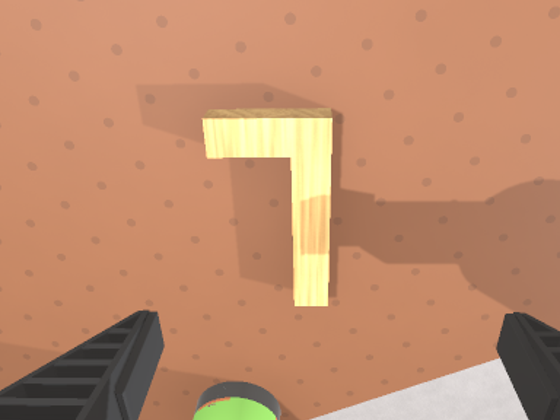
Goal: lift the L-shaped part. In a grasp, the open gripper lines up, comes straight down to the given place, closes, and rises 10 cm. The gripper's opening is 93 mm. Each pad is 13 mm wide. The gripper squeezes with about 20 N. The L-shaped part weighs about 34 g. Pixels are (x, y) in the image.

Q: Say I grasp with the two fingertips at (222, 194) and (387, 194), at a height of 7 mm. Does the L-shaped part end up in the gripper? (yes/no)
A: yes
